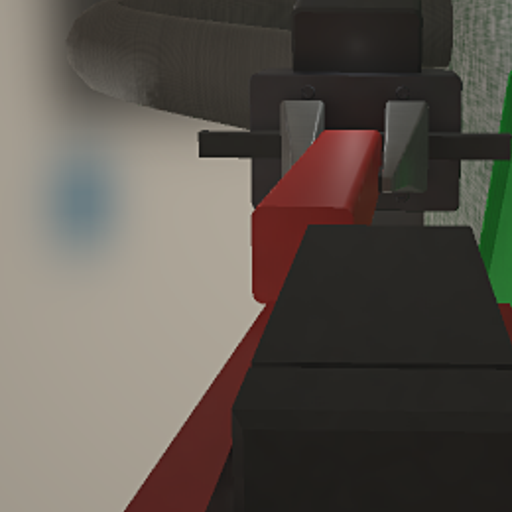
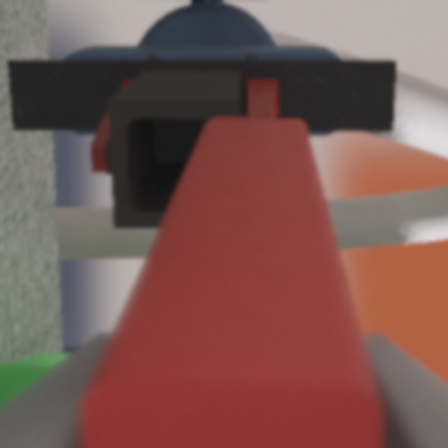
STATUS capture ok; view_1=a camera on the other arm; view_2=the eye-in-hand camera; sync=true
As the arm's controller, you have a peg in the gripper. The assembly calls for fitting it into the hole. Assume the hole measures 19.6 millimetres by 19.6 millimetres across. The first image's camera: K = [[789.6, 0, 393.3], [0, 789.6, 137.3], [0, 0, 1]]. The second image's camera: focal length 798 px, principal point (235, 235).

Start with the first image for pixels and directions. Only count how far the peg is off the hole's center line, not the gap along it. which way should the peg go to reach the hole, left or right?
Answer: right
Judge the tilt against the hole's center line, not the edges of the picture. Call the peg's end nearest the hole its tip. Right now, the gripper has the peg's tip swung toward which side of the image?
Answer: Left
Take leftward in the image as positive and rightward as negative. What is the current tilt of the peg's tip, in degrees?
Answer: 1.9°
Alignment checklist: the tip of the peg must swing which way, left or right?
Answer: right
